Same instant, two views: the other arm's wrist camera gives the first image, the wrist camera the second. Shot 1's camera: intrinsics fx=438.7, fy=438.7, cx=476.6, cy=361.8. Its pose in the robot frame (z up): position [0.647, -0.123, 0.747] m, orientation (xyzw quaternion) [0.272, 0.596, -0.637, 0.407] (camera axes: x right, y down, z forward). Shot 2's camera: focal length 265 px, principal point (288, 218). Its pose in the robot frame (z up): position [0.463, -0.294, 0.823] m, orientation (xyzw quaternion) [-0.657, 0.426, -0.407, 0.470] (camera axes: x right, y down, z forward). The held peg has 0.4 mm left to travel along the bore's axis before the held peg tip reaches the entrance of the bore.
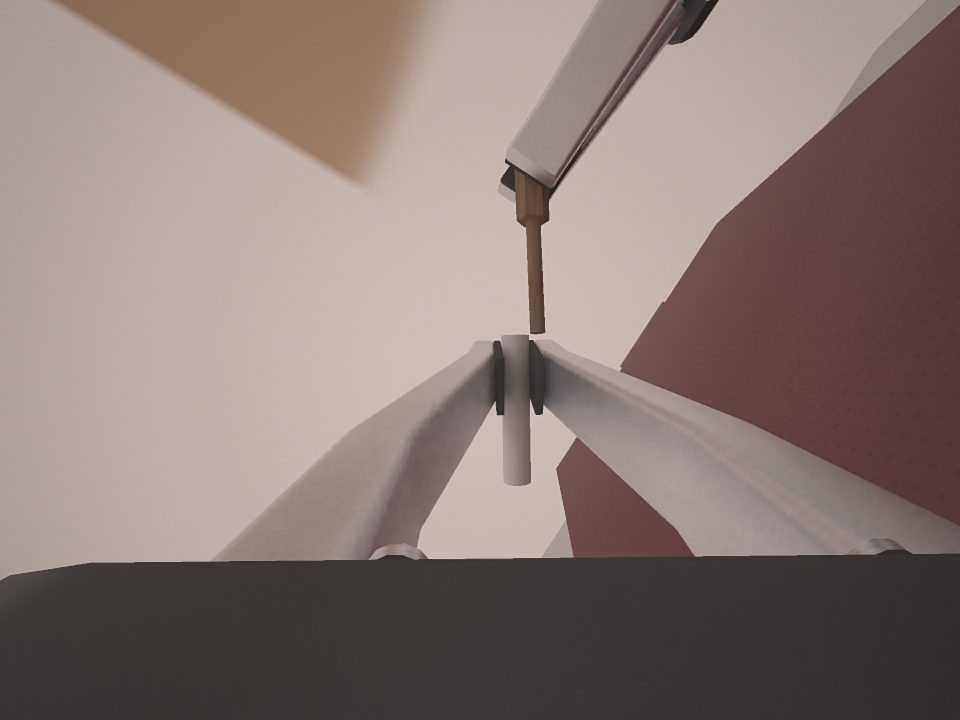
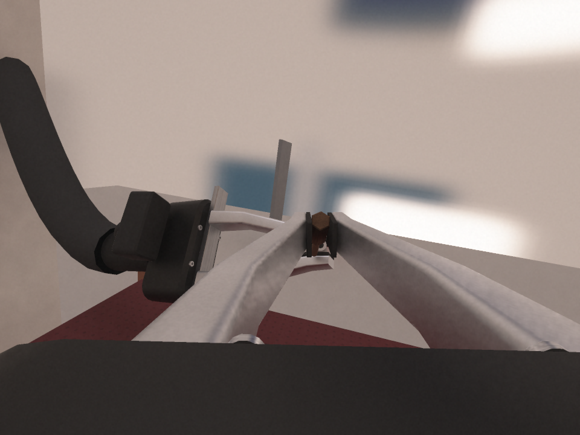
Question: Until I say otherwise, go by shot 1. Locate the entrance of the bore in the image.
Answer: (514, 335)
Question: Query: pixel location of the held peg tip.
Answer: (537, 333)
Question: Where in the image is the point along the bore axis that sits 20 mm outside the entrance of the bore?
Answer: (514, 274)
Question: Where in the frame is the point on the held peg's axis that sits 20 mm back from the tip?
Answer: (535, 271)
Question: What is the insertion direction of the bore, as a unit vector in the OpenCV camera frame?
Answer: [0.02, 1.00, 0.01]
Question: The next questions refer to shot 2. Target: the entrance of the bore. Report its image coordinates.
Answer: (320, 244)
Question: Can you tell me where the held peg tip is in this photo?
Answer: (314, 253)
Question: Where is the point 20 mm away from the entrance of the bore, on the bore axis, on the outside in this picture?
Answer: (319, 236)
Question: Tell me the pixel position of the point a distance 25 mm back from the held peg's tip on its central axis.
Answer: (316, 243)
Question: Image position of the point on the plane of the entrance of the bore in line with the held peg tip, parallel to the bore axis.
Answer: (314, 253)
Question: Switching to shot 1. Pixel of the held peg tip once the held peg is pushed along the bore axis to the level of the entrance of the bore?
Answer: (537, 334)
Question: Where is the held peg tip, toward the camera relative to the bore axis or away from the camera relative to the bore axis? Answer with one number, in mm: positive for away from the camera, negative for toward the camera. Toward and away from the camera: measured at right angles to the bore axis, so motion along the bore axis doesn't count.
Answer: -4
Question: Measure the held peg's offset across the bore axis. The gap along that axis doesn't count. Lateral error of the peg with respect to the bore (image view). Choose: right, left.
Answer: Right
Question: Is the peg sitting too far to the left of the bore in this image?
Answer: No
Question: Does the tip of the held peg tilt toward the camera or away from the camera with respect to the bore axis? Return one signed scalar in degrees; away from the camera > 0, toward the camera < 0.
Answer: -6.7
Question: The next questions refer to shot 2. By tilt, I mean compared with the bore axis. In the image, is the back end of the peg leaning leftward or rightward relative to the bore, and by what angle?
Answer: Rightward, 6.8°
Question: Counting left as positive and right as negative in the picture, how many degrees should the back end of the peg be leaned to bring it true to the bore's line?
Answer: 6.8°
